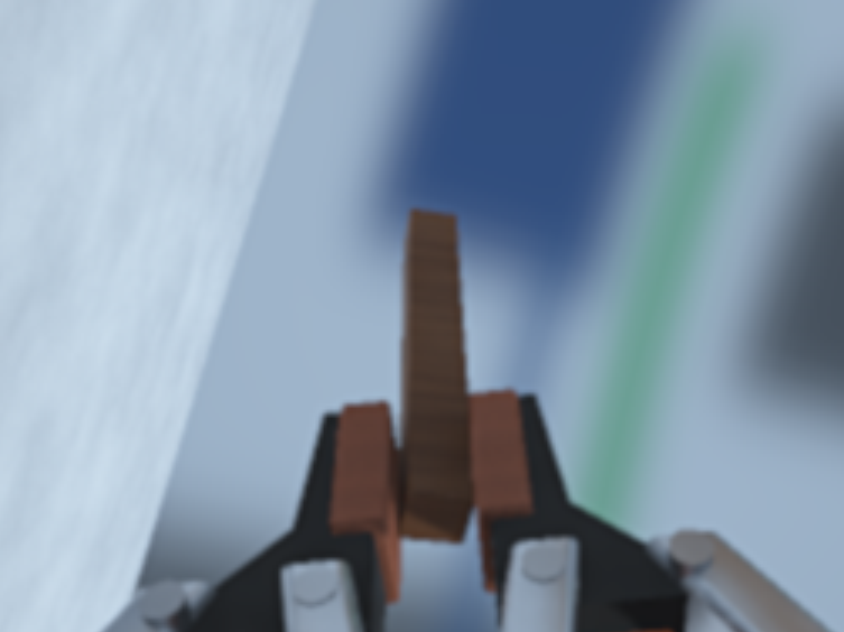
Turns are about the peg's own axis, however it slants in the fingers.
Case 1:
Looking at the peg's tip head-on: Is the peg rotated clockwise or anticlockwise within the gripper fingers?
Anticlockwise
